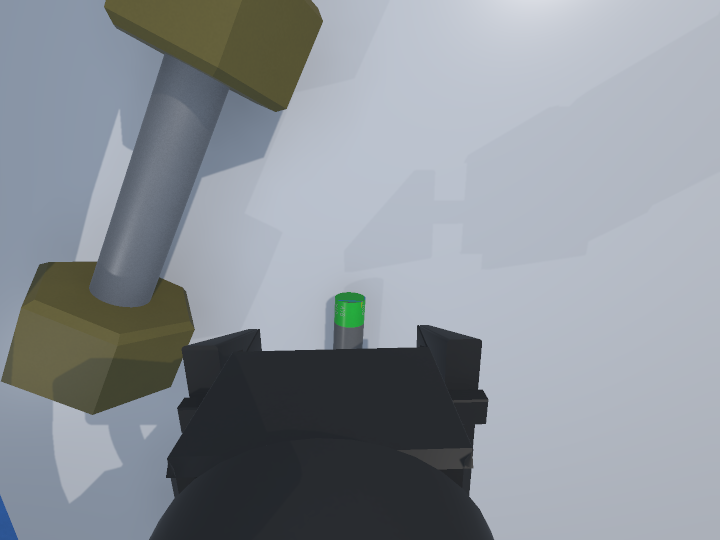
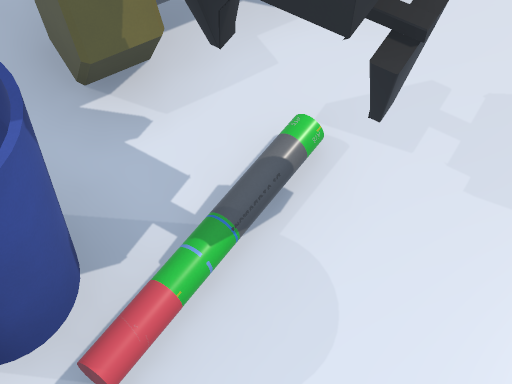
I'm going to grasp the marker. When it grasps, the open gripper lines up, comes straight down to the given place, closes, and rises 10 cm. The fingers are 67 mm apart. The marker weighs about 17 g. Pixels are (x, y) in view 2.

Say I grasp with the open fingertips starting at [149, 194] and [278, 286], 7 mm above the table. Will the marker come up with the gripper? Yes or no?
Yes
